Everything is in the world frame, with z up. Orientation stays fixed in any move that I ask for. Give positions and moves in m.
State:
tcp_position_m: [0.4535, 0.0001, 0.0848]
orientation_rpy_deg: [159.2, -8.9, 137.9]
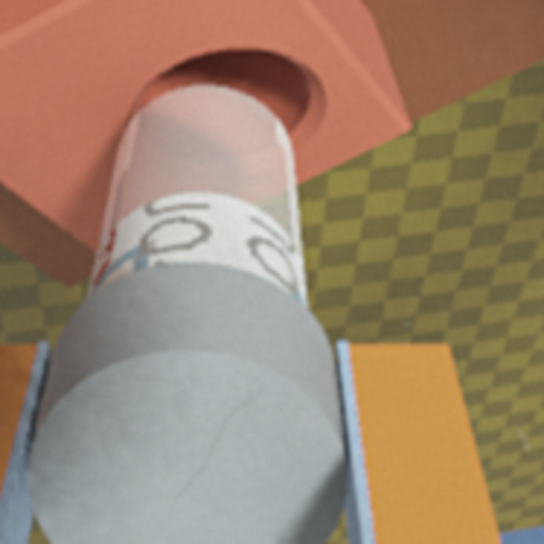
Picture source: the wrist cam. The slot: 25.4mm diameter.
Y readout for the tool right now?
0.0001 m
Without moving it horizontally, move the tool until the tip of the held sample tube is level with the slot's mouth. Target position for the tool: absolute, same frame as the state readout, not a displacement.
[0.4535, 0.0001, 0.0770]
